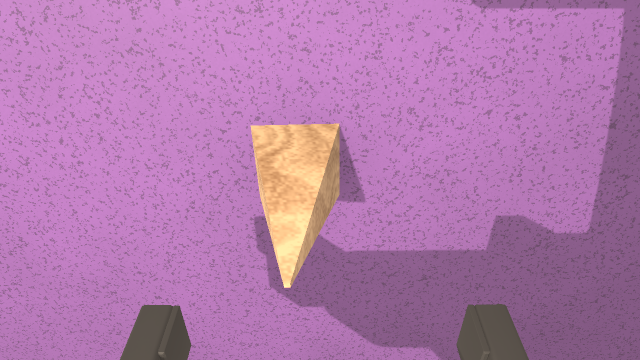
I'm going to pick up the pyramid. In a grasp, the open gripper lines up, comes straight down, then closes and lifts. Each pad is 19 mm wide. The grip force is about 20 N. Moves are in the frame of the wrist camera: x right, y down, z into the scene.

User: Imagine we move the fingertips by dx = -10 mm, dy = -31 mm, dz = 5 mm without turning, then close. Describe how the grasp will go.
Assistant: It's held firmly, and lifts cleanly.
